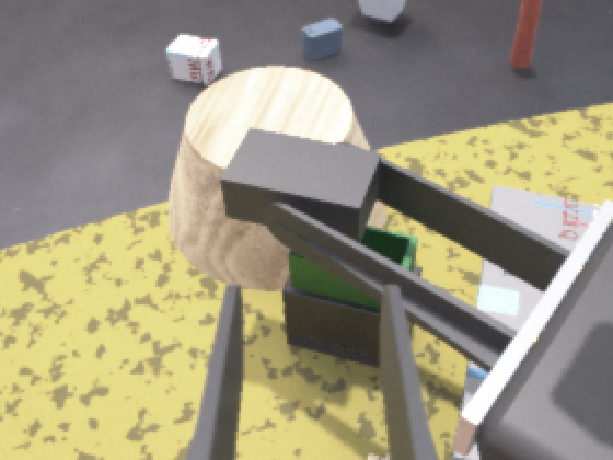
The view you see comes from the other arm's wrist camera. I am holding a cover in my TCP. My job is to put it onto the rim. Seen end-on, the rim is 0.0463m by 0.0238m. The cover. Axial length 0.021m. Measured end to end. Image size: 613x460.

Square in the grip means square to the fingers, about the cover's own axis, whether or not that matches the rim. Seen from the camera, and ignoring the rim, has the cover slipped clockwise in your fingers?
No
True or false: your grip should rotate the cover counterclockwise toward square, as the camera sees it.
False
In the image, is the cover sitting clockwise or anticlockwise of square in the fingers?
anticlockwise
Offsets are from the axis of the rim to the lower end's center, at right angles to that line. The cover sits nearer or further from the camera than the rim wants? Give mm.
Further, 6 mm.
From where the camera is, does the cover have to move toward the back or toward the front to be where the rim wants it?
front
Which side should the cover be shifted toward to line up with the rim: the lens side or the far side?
the lens side
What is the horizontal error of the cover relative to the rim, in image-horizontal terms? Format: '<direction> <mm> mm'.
left 19 mm
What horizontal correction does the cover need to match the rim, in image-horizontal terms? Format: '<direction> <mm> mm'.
right 19 mm
